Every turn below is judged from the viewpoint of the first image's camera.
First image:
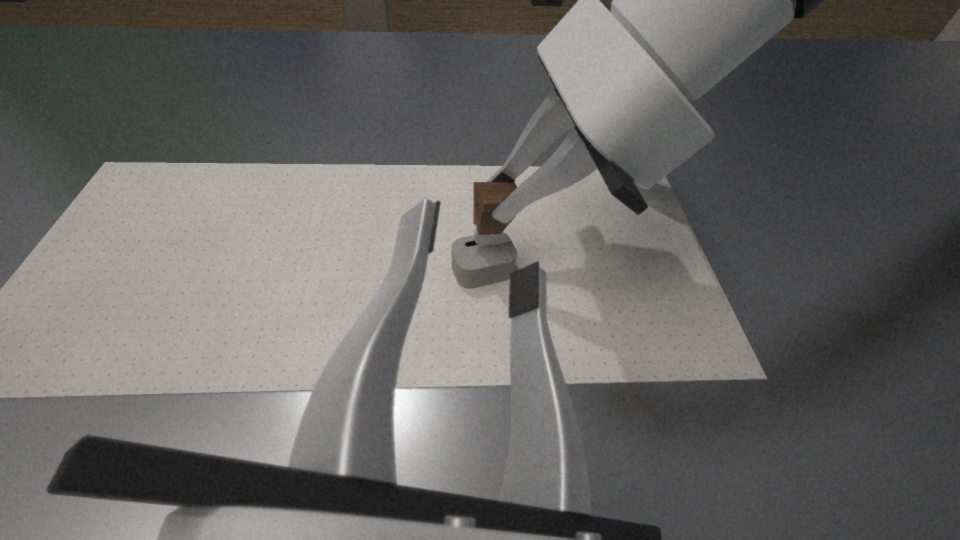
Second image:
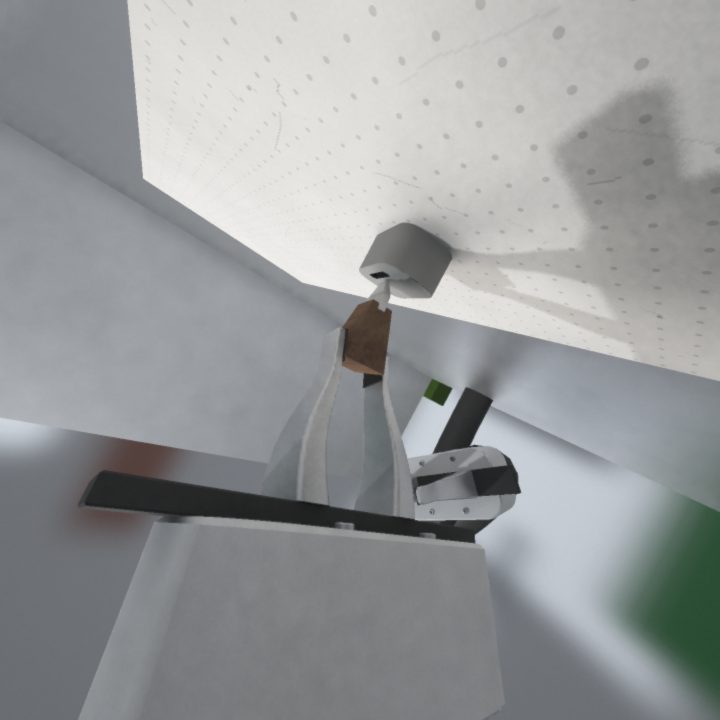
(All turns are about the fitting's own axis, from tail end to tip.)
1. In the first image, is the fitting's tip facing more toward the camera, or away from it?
away
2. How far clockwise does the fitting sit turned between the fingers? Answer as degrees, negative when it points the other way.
-10
